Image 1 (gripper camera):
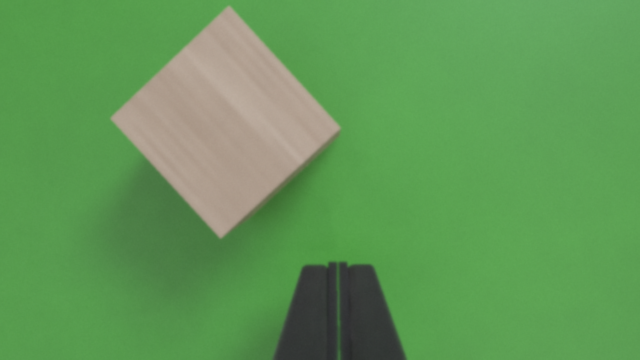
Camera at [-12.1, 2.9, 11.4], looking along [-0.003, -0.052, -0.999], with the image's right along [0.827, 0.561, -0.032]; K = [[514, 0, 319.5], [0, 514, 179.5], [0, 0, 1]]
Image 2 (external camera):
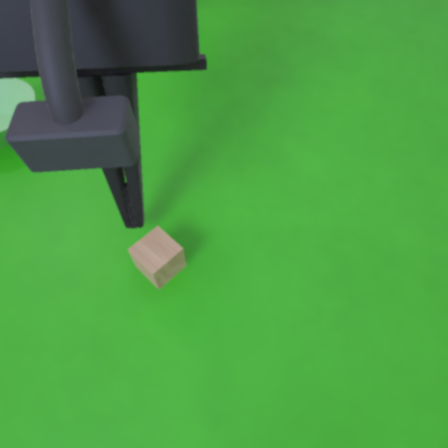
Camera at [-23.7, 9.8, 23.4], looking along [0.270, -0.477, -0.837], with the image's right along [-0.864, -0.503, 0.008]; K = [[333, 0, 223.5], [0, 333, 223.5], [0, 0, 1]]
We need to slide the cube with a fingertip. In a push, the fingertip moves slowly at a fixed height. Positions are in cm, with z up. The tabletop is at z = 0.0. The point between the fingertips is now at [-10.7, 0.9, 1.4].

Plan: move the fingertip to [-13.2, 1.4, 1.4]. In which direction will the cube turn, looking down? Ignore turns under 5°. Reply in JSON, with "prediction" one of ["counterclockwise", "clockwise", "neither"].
{"prediction": "clockwise"}

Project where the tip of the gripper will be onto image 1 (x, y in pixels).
[244, 189]
